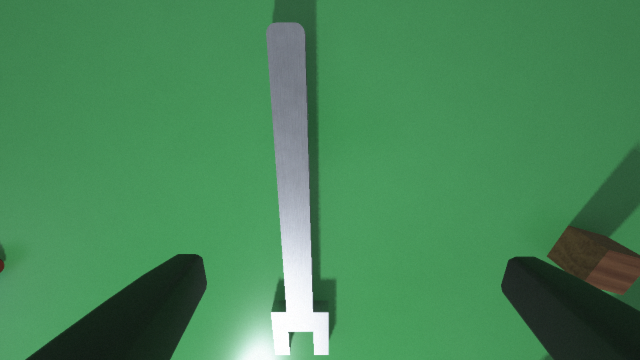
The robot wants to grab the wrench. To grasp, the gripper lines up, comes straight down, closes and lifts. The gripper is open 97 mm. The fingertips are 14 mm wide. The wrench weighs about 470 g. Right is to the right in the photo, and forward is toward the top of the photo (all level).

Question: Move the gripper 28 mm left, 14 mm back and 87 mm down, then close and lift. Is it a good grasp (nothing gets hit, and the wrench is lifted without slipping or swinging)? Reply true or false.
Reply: true

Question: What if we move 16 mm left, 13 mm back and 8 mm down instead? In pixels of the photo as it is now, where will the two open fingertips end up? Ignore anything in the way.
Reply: (175, 285) and (438, 287)

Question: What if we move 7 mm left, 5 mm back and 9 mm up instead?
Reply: (172, 306) and (496, 309)

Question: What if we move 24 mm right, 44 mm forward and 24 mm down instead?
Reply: (283, 124) and (562, 124)
